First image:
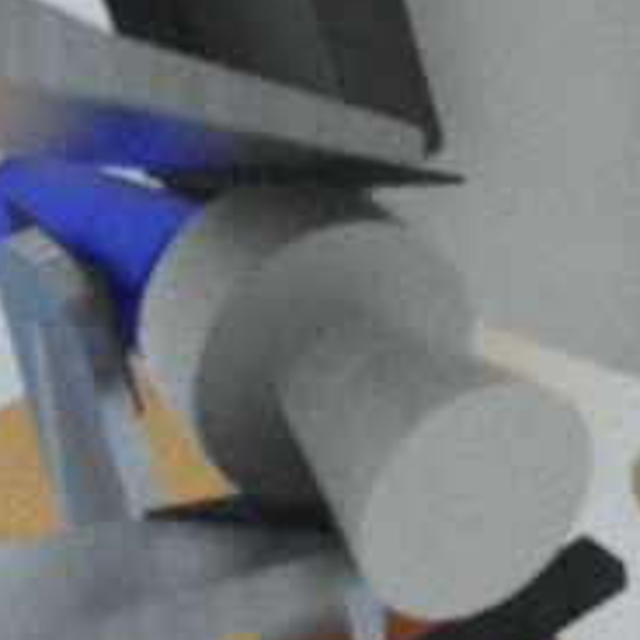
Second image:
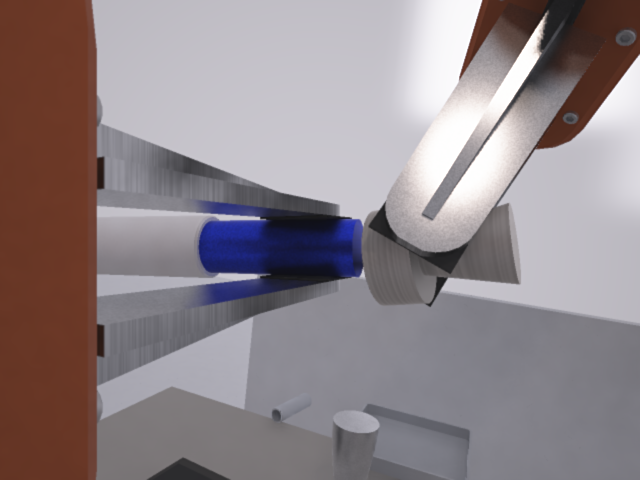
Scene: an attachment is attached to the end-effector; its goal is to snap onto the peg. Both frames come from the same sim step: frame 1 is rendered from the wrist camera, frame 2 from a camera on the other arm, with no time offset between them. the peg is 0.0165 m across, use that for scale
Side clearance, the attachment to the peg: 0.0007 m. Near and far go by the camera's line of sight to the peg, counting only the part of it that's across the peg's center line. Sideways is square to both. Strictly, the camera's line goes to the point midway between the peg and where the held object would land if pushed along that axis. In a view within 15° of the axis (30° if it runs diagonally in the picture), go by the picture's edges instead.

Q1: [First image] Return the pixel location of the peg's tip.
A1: (218, 301)
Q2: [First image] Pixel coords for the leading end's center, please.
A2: (276, 308)
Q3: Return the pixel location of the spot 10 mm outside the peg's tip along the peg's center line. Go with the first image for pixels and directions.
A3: (272, 324)
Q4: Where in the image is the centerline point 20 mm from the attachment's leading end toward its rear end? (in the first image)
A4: (383, 410)
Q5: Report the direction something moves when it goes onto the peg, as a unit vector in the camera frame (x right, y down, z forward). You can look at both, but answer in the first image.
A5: [-0.54, -0.20, 0.81]
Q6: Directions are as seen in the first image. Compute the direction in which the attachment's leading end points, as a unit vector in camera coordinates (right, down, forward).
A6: [-0.47, -0.41, 0.78]
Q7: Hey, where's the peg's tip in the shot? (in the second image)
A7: (358, 248)
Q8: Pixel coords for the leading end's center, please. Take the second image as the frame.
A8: (379, 257)
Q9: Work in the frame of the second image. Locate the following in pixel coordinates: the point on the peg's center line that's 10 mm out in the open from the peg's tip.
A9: (394, 248)
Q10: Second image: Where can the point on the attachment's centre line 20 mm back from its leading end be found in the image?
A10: (453, 250)
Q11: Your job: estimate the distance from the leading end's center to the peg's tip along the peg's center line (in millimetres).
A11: 6.0
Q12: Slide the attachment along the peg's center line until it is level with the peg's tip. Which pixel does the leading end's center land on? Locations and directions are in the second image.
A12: (358, 257)
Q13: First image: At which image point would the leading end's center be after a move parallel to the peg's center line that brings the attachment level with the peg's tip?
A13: (244, 294)
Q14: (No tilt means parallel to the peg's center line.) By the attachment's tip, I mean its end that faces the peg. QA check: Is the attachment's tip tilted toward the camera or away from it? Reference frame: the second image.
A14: The tip is tilted 11° away from the camera.
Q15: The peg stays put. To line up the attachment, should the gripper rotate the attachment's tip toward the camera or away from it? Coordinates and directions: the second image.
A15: Rotate the tip 11° toward the camera.
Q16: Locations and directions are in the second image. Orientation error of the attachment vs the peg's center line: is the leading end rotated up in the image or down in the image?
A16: Down
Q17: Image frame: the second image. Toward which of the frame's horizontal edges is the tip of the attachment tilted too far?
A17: Toward the bottom edge
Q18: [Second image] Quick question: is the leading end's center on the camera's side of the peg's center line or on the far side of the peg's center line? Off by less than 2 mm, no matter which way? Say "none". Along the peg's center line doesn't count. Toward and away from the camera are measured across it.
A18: none
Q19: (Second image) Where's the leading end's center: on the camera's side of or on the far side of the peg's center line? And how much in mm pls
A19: 0.5 mm to the camera's side
